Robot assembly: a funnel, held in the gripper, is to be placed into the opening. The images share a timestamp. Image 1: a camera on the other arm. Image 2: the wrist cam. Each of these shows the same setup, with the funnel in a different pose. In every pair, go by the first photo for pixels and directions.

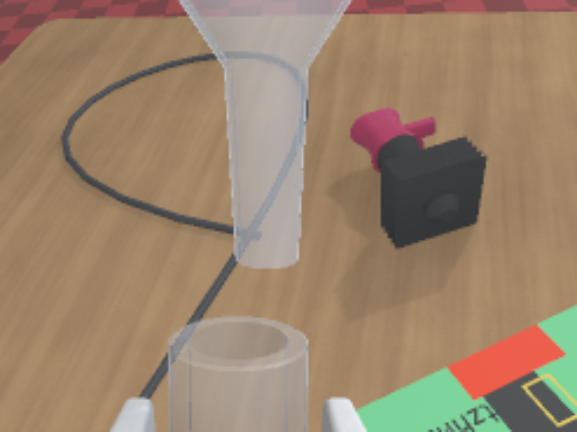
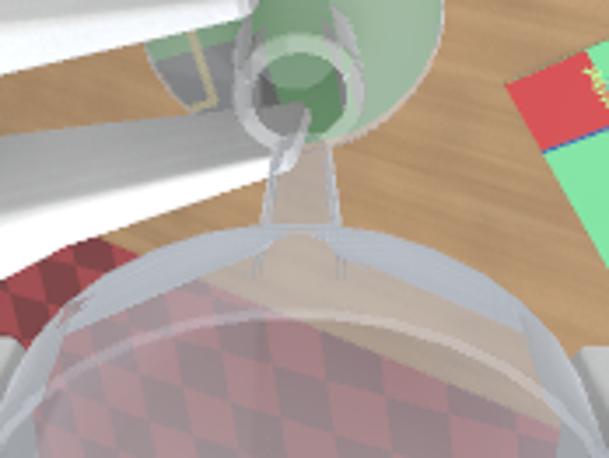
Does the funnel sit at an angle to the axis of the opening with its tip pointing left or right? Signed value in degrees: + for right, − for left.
1

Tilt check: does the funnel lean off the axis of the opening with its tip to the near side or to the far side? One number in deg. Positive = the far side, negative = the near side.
2

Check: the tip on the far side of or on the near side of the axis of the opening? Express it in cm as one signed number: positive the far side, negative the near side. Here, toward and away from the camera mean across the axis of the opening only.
-0.1

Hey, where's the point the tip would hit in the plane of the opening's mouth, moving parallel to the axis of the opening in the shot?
(266, 342)

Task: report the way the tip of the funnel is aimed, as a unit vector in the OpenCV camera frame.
[0.01, 0.97, 0.22]

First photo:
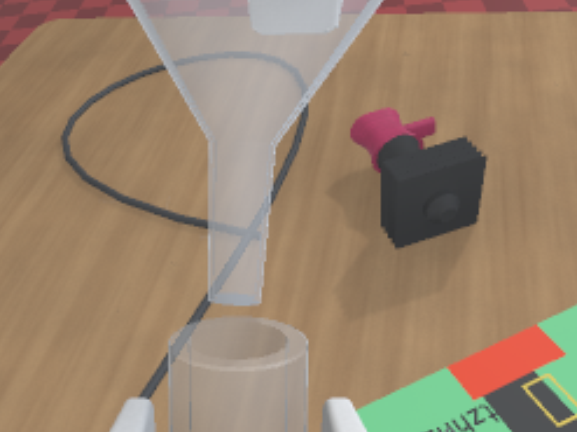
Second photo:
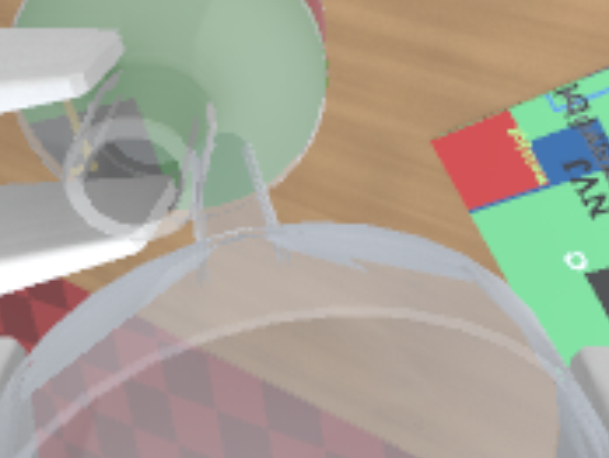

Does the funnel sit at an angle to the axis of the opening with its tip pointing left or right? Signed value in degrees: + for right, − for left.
-3

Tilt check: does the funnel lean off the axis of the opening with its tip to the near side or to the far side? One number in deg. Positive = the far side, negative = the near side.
-10

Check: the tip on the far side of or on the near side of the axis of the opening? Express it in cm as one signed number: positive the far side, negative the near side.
1.3

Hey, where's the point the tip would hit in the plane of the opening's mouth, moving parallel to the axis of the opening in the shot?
(234, 308)

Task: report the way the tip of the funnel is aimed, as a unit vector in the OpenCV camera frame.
[-0.05, 1.00, 0.01]

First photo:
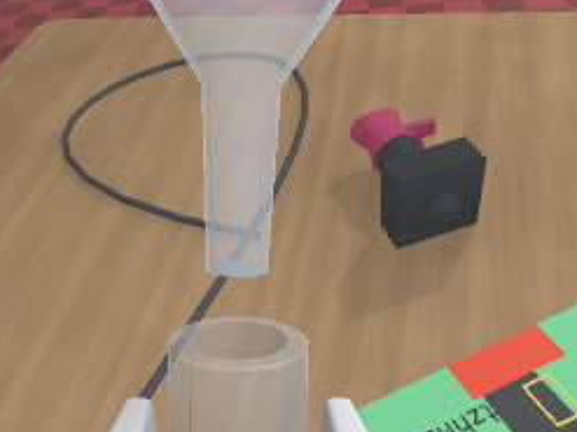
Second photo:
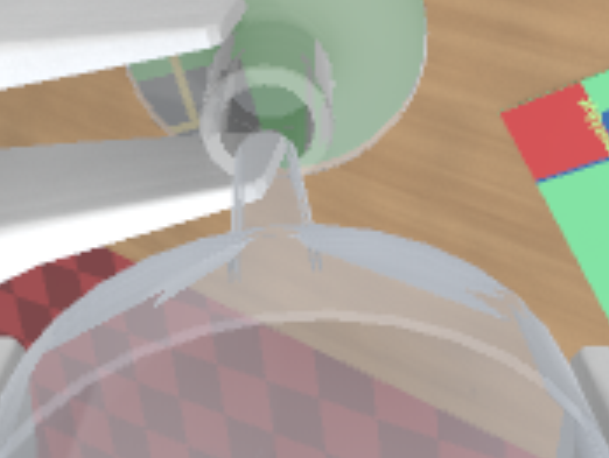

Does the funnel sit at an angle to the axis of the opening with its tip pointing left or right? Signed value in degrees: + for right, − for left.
-2

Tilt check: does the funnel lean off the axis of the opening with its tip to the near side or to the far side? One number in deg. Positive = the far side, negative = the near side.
-4

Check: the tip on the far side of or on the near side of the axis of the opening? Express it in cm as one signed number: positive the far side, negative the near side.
0.0

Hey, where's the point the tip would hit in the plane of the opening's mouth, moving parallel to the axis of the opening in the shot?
(236, 337)

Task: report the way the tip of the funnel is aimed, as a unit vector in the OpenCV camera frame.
[-0.03, 0.99, 0.11]

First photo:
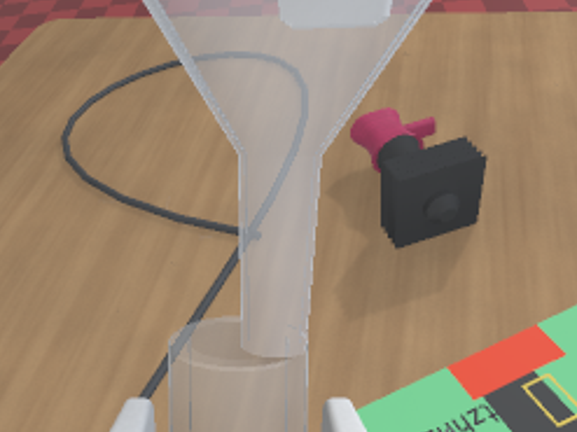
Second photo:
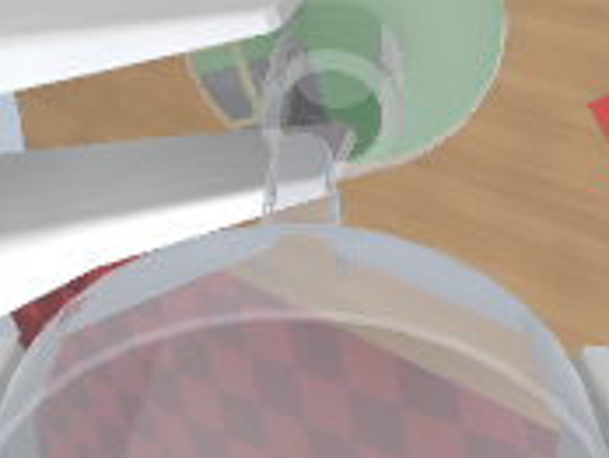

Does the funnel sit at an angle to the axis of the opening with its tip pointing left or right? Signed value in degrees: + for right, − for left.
-1

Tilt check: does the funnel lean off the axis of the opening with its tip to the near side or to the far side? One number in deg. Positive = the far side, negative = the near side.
-4

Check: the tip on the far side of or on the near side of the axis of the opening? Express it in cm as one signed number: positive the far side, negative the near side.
-0.5

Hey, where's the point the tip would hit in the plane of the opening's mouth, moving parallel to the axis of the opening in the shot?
(273, 354)

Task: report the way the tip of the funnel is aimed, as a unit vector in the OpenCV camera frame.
[-0.02, 0.99, 0.12]

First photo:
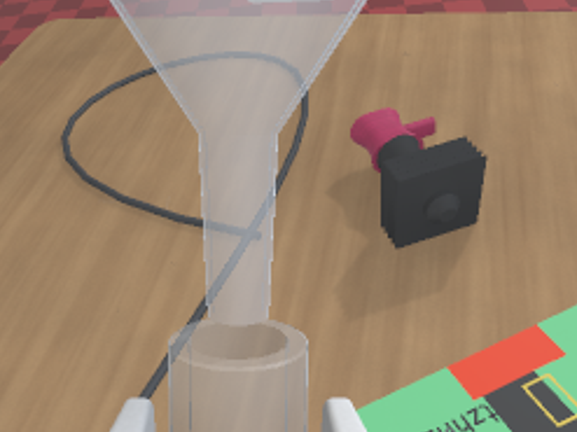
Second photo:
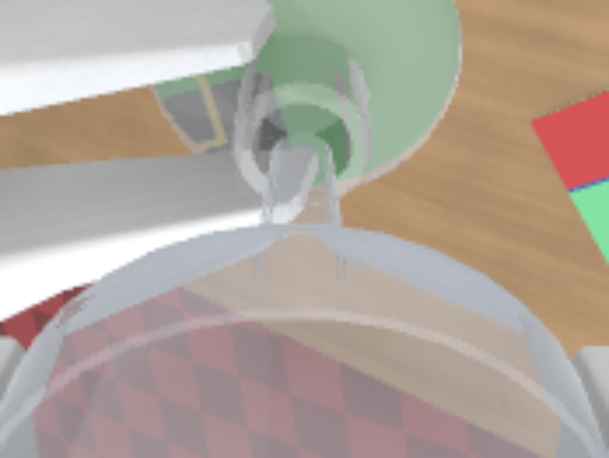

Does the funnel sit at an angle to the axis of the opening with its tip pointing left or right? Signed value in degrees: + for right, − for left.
0

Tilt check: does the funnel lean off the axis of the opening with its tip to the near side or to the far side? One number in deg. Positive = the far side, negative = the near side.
0

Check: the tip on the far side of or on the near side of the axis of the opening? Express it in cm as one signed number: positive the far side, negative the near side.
0.0

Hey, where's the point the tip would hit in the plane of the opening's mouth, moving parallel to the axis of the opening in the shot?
(238, 339)

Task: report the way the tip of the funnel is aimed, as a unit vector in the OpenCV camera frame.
[0.00, 0.98, 0.18]
